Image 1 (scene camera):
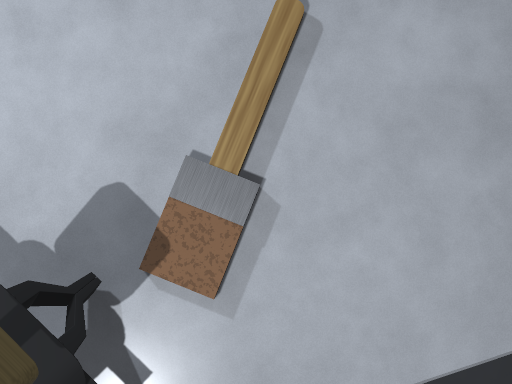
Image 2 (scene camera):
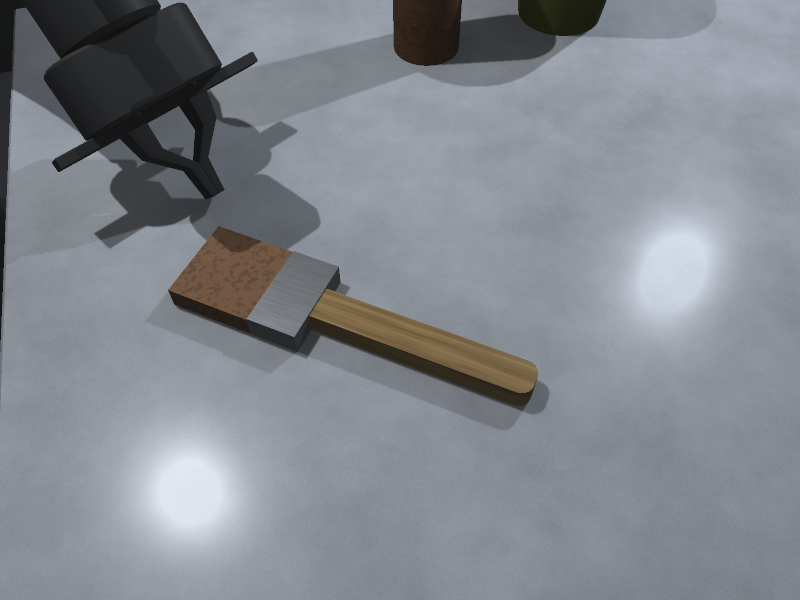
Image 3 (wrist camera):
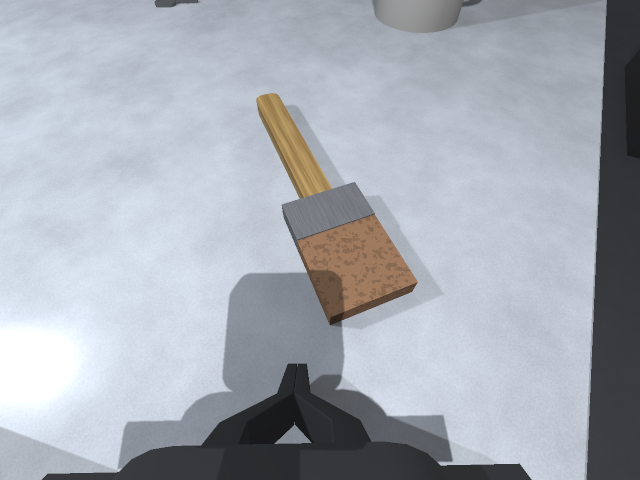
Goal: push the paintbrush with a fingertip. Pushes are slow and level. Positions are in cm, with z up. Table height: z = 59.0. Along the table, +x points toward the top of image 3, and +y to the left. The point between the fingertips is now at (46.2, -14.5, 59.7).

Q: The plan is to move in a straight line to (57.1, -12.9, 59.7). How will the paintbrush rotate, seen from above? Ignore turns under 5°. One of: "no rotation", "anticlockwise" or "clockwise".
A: no rotation

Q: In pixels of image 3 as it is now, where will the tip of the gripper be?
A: (278, 187)

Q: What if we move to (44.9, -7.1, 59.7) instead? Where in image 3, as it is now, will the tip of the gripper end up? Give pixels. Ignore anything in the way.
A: (110, 412)

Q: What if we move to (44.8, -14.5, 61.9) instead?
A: (291, 412)
